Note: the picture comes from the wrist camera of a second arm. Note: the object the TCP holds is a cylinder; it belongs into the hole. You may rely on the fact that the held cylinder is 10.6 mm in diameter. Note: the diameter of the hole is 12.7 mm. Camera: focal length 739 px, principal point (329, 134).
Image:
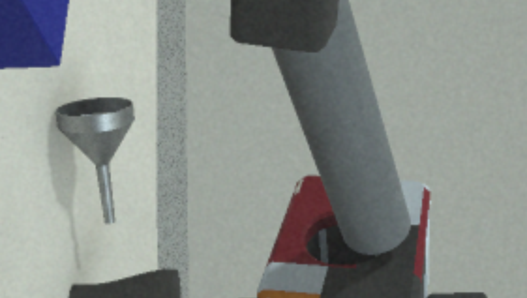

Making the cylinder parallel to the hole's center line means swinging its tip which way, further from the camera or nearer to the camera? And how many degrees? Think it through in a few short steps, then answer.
If it were straight, the cylinder would be seen about 52° from end-on
It's seen about 42° from end-on
Its rear end leans 52 - 42 = 10° nearer to the camera, so its tip points further from the camera
Answer: Nearer, 10 degrees
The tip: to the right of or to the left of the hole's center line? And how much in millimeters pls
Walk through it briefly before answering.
Tip at (376, 226), hole at (345, 235)
Gap along the axis ≈ 2.3 mm
Pushed straight in, it lands at (376, 238)
Its miss has a component of 31.5 px to the right
Scale that way ≈ 6.5 px/mm
Offset = 31.5 / 6.5 = 4.8 mm
Answer: Right, 4.8 mm
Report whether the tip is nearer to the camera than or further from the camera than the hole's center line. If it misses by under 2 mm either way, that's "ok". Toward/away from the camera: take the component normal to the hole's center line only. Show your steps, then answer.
Tip at (376, 226), hole at (345, 235)
Gap along the axis ≈ 2.3 mm
Pushed straight in, it lands at (376, 238)
Its miss has a component of 4.1 px nearer to the camera
Scale that way ≈ 4.13 px/mm
Offset = 4.1 / 4.13 = 1.0 mm
Answer: ok
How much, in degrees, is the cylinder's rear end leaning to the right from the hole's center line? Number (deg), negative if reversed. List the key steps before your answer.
Tip at (376, 226)
30 mm back along its center line: (325, 72)
If it were straight, that would be at (372, 45)
The difference has a component of 47.3 px to the left
At about 7.8 px/mm, that's 47.3 / 7.8 = 6.1 mm
Its rear end leans asin(6.1 / 30) = 12° that way, so its tip points to the right
Answer: -12
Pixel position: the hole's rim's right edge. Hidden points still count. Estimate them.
(386, 234)
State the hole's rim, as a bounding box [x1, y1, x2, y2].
[304, 210, 386, 263]
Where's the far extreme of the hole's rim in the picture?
(344, 210)
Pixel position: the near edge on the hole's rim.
(345, 262)
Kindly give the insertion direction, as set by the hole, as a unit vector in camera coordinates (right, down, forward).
[0.05, 0.85, 0.52]
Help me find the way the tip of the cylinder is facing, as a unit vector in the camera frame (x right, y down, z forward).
[0.25, 0.73, 0.64]
